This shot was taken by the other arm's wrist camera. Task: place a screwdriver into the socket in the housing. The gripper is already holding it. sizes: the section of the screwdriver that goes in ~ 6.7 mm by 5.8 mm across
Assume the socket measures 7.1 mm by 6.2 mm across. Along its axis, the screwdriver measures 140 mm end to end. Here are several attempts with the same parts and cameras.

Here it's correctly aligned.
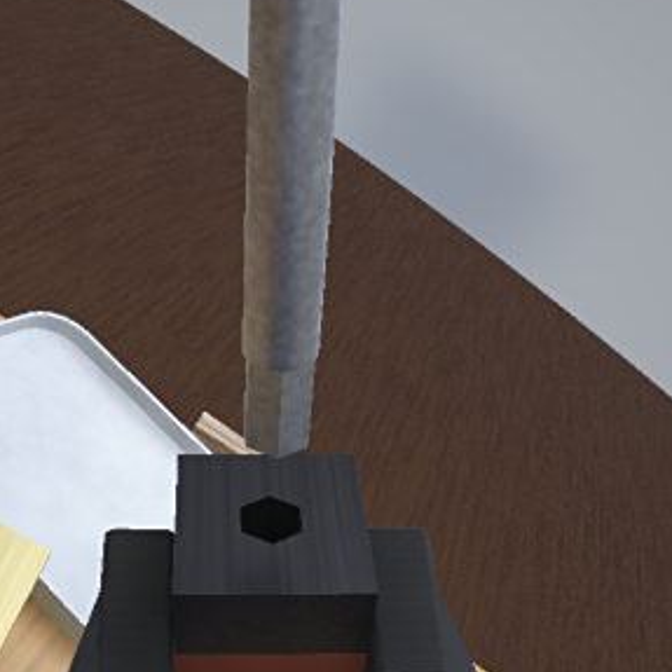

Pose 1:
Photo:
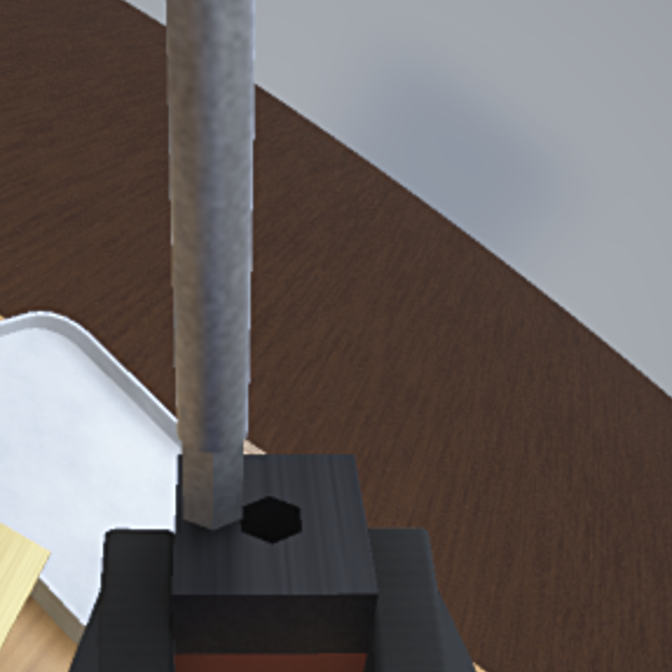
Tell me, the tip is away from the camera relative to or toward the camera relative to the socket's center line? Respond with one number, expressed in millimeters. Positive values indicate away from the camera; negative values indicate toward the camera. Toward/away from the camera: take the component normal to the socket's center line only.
+0.8
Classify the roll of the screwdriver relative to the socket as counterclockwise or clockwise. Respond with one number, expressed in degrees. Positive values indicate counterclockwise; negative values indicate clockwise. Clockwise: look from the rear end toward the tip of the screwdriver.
+1

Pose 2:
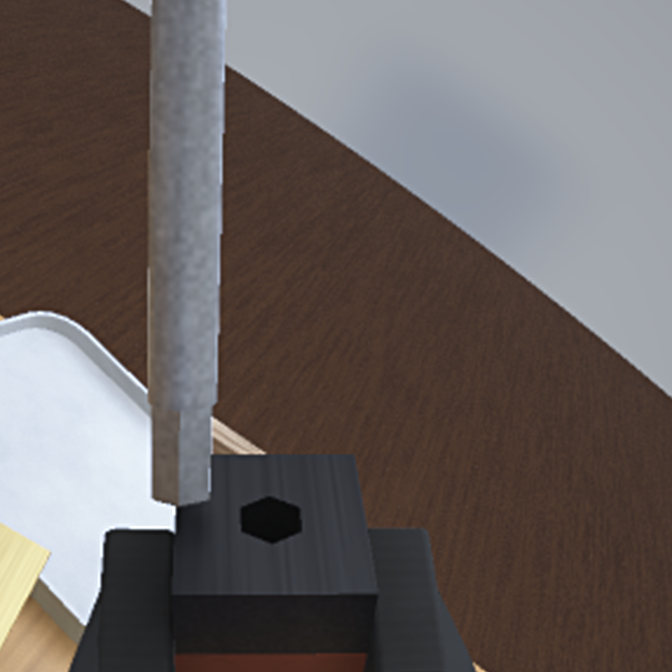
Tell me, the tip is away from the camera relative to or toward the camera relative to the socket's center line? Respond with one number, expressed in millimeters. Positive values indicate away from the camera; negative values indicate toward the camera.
+1.0
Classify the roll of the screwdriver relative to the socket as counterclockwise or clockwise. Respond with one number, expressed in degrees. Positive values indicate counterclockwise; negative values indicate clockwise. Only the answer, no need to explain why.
-2

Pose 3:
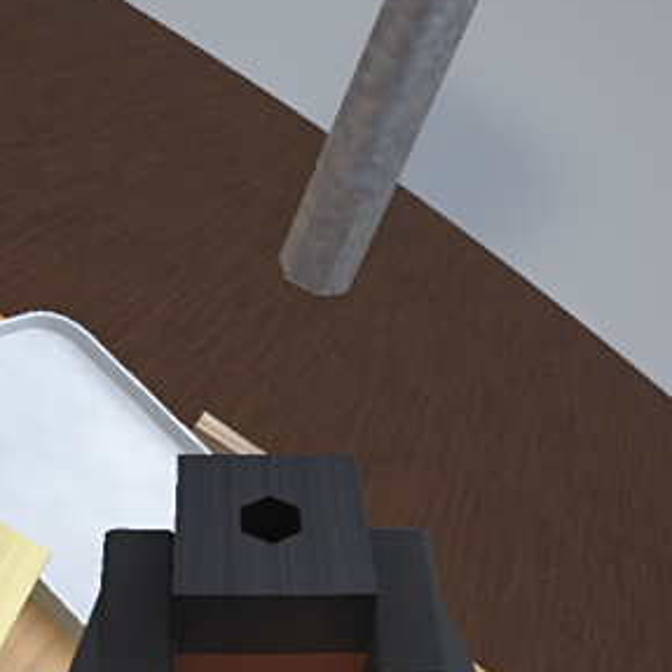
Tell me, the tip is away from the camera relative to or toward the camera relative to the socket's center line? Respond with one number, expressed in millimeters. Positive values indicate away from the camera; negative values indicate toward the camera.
+3.2
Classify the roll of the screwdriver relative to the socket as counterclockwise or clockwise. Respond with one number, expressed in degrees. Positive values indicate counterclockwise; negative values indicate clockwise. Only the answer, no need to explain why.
+7

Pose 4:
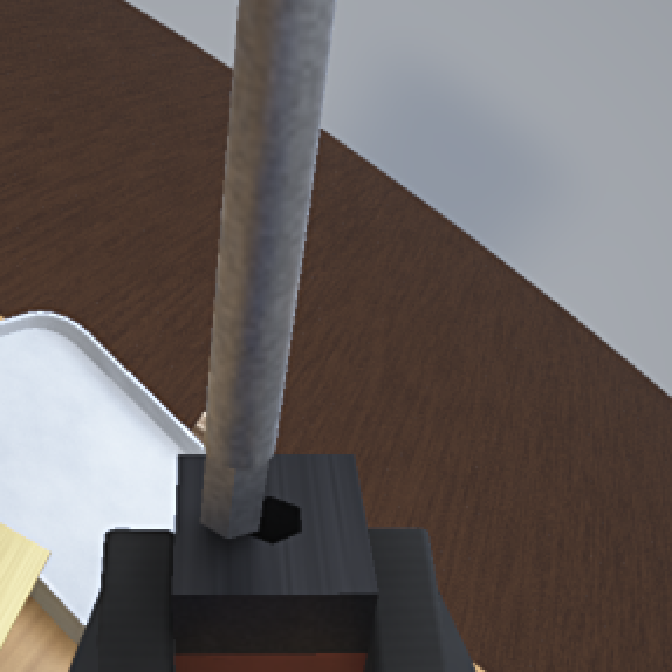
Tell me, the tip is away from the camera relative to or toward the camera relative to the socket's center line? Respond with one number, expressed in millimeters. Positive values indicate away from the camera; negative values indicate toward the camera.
-0.3
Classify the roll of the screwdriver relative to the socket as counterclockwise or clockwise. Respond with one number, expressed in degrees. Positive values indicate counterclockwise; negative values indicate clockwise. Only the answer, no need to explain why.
-7

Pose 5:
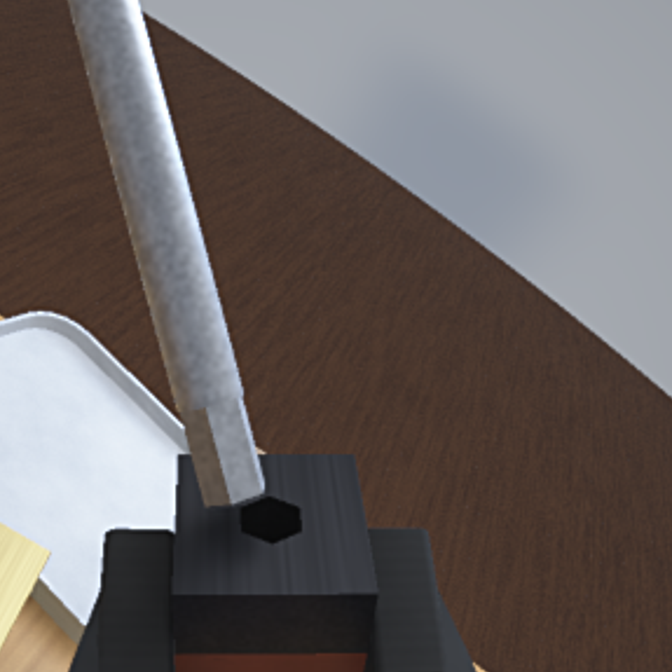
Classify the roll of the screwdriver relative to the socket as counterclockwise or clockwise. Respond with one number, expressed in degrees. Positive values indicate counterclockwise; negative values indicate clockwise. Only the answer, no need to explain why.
-4

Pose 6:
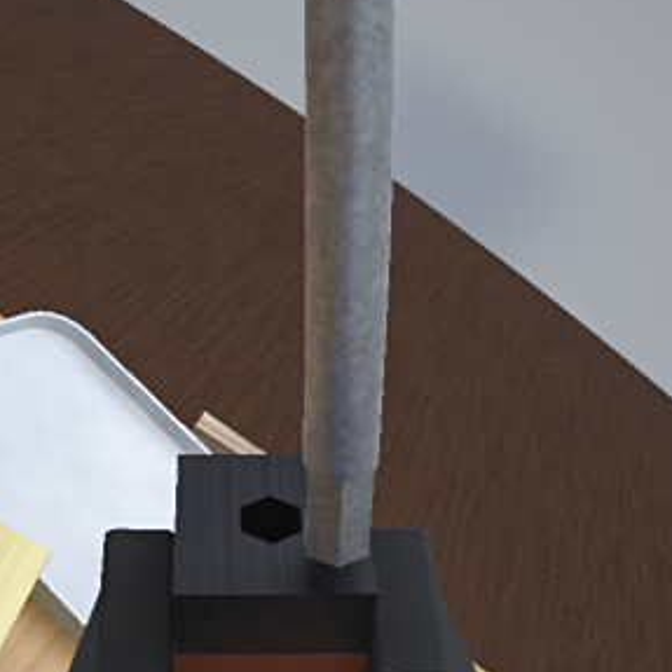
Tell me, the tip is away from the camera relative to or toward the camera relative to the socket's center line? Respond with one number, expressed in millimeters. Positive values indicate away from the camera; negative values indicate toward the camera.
-5.2
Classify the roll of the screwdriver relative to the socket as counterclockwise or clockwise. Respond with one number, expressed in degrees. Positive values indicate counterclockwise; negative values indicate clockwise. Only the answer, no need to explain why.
-3

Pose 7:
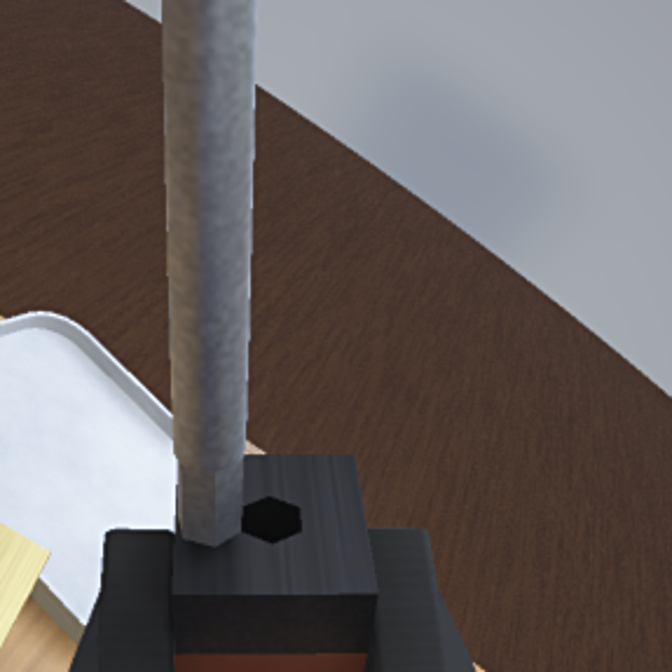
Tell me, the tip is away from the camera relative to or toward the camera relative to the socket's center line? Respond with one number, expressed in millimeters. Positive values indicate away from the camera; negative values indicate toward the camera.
-1.7
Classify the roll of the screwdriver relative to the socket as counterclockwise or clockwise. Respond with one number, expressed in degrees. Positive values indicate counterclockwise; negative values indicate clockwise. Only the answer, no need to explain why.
+9
